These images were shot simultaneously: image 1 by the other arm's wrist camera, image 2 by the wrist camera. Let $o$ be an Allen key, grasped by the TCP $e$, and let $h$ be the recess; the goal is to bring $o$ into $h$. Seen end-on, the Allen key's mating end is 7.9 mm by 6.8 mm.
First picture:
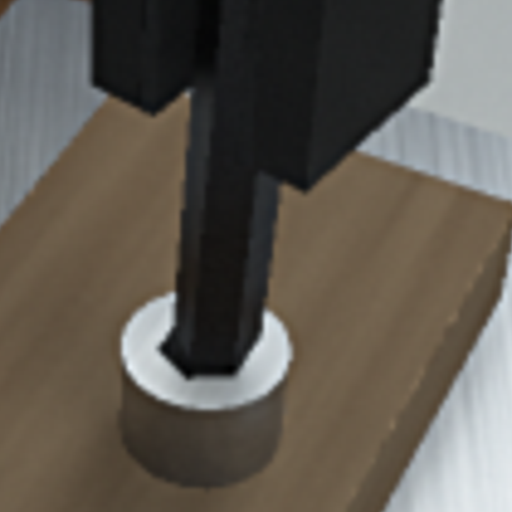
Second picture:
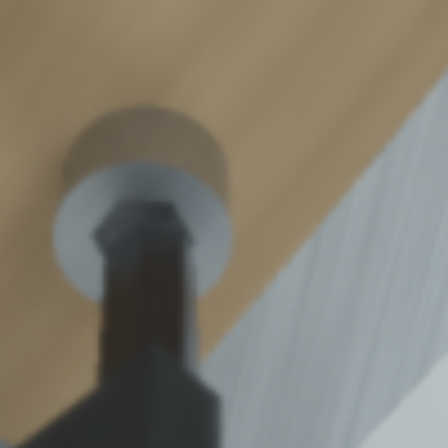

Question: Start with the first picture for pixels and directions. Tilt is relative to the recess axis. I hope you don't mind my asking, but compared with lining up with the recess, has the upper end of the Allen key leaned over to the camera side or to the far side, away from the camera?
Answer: Camera side
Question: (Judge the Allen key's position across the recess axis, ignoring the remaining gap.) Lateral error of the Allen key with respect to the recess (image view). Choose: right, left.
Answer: Right
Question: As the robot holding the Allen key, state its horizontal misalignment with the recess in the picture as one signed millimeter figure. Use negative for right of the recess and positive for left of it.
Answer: -0.9 mm
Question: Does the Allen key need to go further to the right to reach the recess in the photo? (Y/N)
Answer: N
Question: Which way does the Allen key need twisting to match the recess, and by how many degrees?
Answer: Counterclockwise, 11°
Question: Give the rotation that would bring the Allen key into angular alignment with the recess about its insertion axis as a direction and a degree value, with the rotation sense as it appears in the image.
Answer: anticlockwise 11 deg
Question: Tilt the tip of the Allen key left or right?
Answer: Right
